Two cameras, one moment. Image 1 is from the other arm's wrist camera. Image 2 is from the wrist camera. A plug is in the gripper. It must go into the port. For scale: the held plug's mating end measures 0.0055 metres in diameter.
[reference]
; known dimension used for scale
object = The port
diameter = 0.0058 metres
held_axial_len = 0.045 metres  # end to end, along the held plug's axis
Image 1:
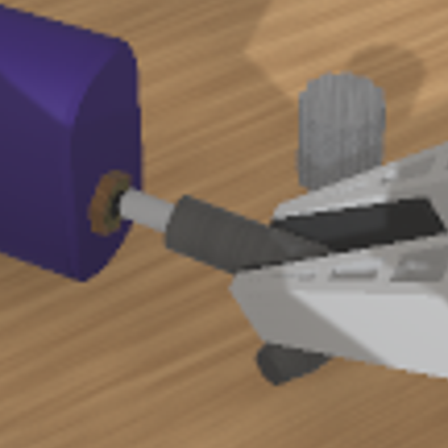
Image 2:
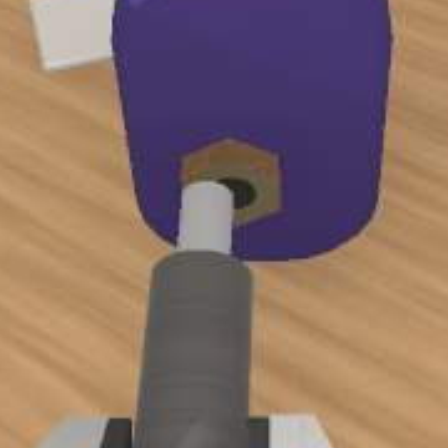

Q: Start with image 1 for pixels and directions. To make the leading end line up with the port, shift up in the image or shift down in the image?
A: Down

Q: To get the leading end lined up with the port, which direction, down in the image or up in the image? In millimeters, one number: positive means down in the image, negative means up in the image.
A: +1

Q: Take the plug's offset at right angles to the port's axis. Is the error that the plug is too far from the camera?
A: No

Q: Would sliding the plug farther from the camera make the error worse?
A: No

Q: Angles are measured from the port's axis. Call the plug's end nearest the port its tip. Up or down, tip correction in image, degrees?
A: Down 2°

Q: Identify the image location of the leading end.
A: (123, 201)

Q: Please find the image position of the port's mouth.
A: (117, 204)

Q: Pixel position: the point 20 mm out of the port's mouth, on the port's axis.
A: (214, 237)

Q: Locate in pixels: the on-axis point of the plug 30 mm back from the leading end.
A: (273, 259)

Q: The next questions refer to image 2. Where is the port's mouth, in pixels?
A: (231, 193)

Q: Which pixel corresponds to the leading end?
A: (208, 190)

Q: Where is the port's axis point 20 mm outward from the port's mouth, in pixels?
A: (227, 352)

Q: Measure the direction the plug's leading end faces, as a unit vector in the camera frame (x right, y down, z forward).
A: [0.03, -0.72, 0.70]

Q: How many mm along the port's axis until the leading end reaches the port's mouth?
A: 3 mm

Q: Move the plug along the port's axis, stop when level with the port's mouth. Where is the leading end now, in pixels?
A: (209, 170)

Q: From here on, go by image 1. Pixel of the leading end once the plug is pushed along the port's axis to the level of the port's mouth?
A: (110, 196)

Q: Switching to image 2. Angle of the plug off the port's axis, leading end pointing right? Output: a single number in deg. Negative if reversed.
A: +1
